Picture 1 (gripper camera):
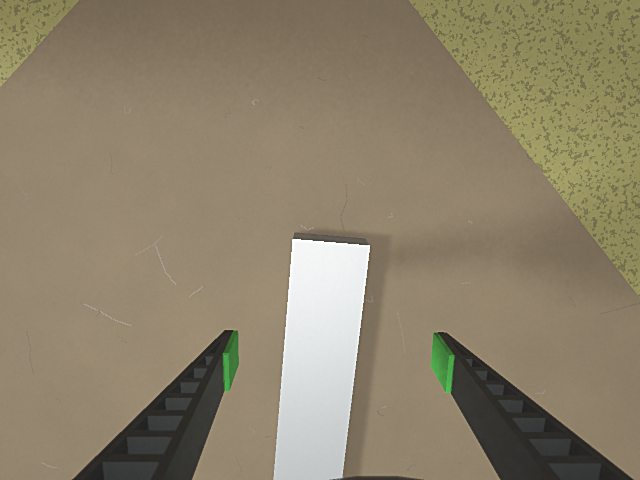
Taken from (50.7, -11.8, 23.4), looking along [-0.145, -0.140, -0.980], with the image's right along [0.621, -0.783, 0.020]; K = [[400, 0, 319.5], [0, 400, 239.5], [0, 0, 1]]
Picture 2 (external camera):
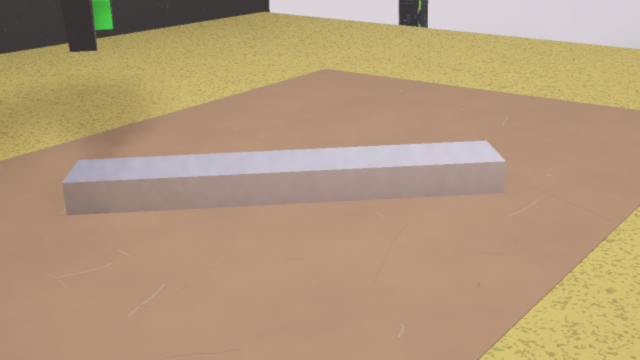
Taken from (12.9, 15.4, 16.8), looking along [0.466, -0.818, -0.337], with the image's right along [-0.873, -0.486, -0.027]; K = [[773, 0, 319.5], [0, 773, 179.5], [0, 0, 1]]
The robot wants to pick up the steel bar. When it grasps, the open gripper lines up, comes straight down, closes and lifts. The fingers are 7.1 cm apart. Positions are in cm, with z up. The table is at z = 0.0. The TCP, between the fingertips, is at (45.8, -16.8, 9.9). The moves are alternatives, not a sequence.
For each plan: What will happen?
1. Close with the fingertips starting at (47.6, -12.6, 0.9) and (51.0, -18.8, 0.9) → The fingers miss it, and close on air.
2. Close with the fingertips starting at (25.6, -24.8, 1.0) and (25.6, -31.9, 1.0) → It slips out as the fingers close.
